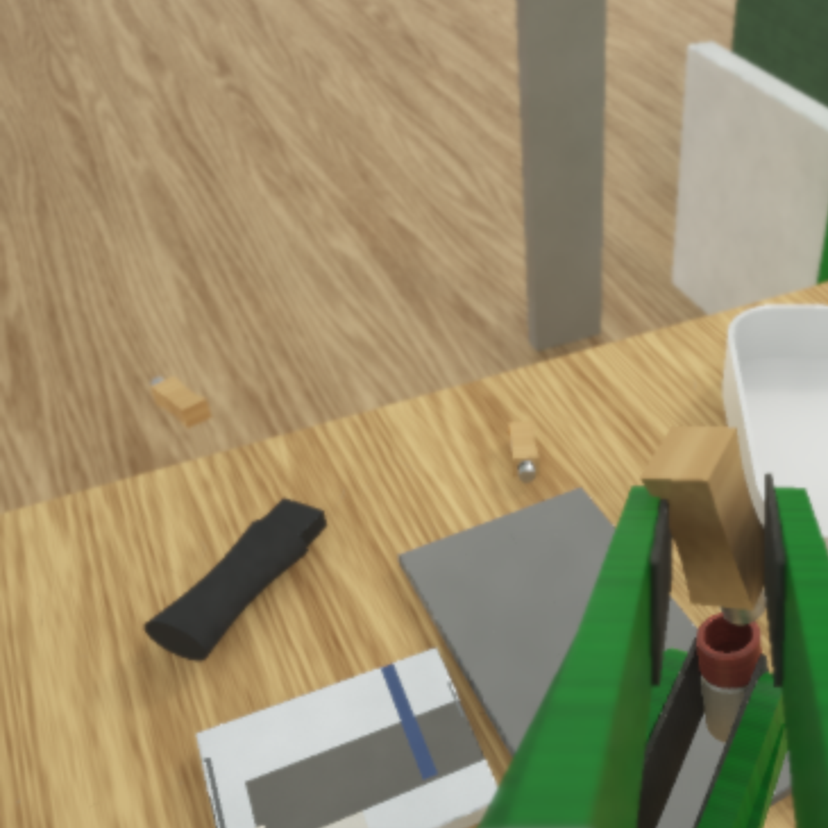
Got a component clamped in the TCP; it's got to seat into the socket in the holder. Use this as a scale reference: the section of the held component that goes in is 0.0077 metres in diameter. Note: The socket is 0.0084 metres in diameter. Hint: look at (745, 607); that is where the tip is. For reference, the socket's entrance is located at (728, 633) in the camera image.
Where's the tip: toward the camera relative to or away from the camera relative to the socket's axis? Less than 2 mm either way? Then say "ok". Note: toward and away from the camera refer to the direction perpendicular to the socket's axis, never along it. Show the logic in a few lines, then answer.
Tip at (745, 607), socket at (728, 633)
Gap along the axis ≈ 8.9 mm
Pushed straight in, it lands at (747, 645)
Its miss has a component of 13.3 px toward the camera
Scale that way ≈ 4.41 px/mm
Offset = 13.3 / 4.41 = 3.0 mm
=> toward
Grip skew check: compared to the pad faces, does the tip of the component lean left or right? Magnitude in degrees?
16° right
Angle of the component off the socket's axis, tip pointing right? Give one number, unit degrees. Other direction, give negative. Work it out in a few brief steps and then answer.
Tip at (745, 607)
30 mm back along its center line: (694, 468)
If it were straight, that would be at (734, 462)
The difference has a component of 40.2 px left
At about 6.81 px/mm, that's 40.2 / 6.81 = 5.9 mm
Its rear end leans asin(5.9 / 30) = 11° that way, so its tip points right
=> 11
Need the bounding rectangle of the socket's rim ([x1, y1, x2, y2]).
[703, 615, 752, 652]
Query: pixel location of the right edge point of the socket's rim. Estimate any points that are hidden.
(752, 631)
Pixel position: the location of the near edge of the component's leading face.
(746, 624)
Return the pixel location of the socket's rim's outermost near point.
(729, 652)
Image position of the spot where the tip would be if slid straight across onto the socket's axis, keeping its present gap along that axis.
(724, 596)
